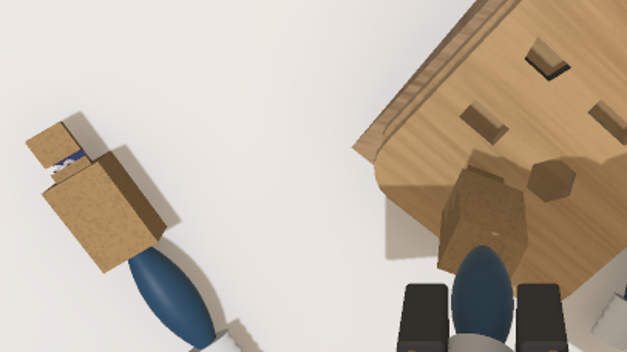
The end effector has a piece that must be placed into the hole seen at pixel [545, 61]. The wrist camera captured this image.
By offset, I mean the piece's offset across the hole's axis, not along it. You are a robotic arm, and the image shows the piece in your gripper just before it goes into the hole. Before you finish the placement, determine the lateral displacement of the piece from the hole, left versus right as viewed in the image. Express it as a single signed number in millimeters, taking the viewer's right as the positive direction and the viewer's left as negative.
-17.6 mm
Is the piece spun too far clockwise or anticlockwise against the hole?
anticlockwise
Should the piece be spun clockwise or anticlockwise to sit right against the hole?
clockwise
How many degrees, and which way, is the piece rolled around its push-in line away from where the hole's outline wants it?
20° counterclockwise.
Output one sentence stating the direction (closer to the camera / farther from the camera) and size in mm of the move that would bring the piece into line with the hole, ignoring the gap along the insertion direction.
Move it 27.9 mm closer to the camera.
